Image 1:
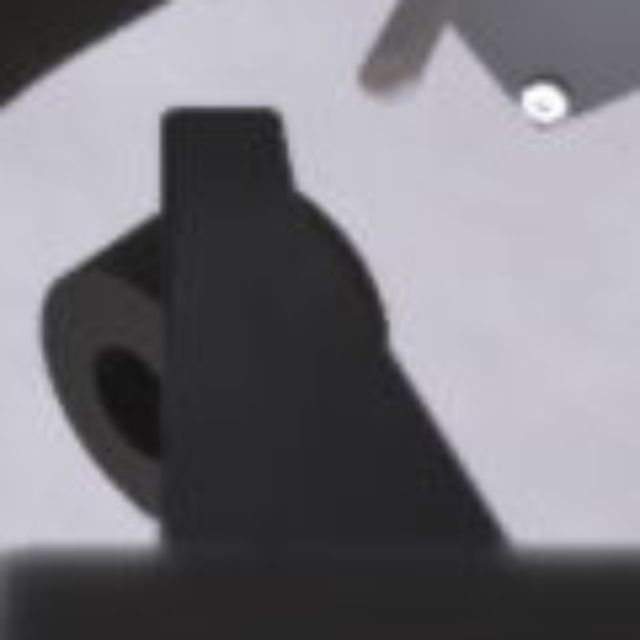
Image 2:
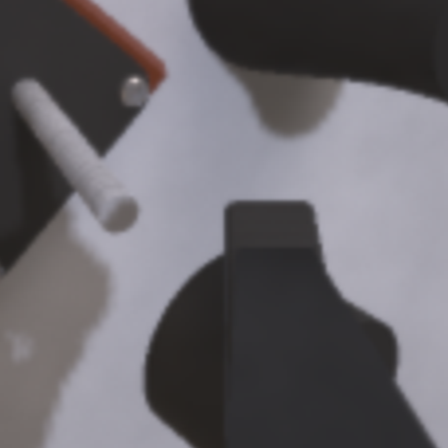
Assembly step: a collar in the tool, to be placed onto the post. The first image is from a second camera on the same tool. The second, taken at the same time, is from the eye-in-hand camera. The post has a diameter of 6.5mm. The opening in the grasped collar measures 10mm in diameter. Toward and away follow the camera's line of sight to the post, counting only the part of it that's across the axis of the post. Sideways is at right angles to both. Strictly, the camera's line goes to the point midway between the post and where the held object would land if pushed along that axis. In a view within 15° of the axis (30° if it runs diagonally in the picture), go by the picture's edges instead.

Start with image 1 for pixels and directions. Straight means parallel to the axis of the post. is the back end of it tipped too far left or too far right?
left
